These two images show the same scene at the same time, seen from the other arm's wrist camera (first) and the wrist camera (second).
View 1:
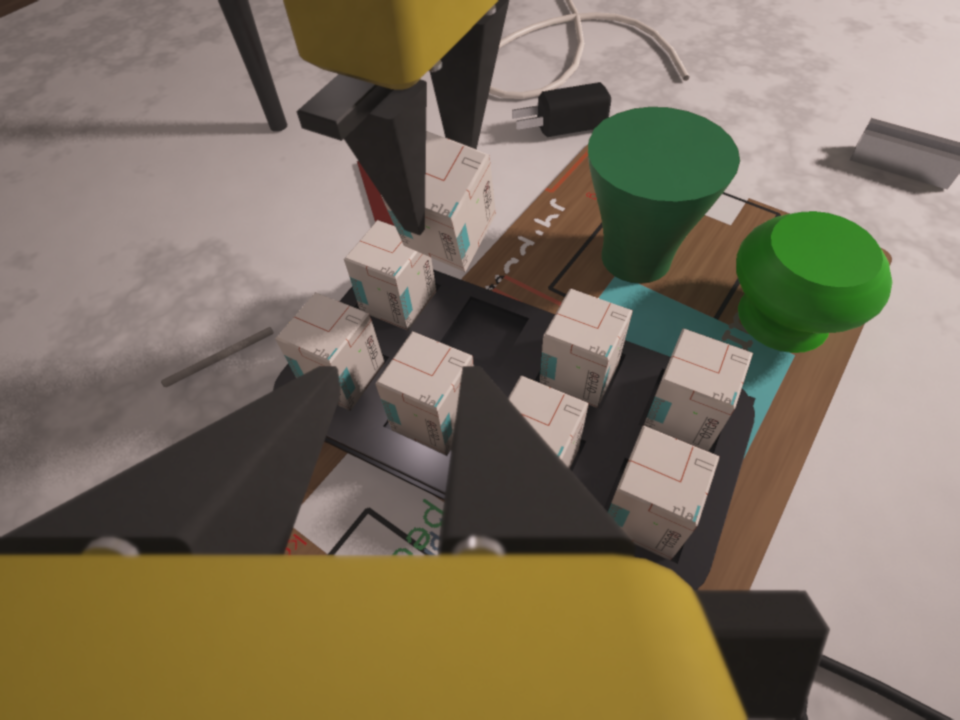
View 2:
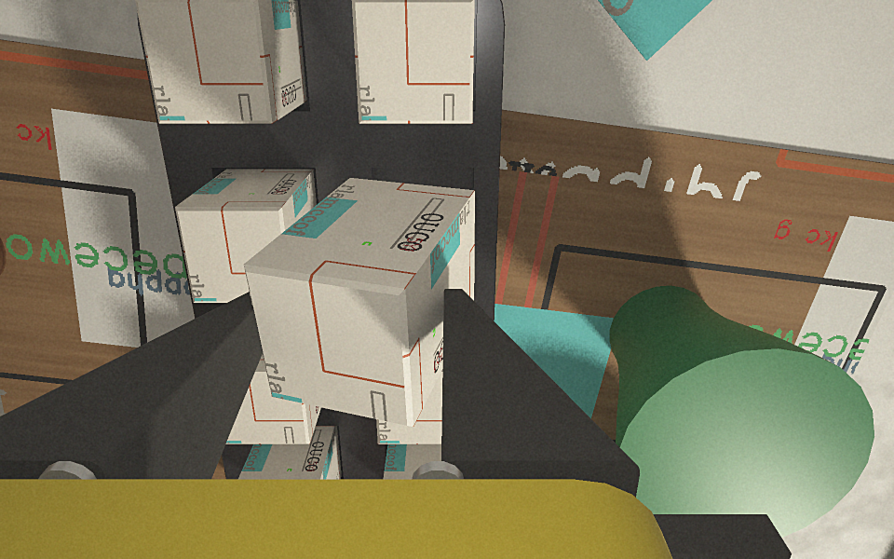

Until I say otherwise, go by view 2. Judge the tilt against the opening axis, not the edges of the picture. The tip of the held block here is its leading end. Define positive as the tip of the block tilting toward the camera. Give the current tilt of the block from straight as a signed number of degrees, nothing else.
9

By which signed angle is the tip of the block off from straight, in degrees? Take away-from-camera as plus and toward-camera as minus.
-9°

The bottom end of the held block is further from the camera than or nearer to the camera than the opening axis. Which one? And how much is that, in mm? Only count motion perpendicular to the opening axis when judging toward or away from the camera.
14.9 mm nearer

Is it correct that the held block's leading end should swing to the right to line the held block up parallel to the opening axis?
no

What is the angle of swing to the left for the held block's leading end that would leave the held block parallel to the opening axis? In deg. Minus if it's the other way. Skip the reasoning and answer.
16

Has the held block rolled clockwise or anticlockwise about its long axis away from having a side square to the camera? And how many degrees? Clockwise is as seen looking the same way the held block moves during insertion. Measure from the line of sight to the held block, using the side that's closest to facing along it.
36° anticlockwise
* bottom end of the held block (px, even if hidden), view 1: x=450, y=231
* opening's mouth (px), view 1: x=484, y=330
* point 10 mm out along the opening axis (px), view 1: x=484, y=318
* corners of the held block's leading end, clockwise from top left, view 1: x=436, y=193, x=493, y=216, x=464, y=270, x=406, y=245
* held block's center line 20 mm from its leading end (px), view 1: x=443, y=207
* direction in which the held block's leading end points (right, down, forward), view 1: [0.07, 0.28, 0.96]
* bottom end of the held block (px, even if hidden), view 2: x=414, y=241
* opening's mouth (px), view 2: x=423, y=217
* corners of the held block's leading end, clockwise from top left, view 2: x=355, y=180, x=472, y=192, x=471, y=299, x=365, y=284
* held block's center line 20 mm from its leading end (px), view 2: x=383, y=282
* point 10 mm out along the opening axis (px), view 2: x=421, y=226
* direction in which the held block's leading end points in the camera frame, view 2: [0.30, -0.49, 0.82]
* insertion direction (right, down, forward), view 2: [0.00, -0.41, 0.91]
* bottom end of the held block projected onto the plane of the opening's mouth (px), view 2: x=424, y=175
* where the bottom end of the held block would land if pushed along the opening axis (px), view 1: x=460, y=319
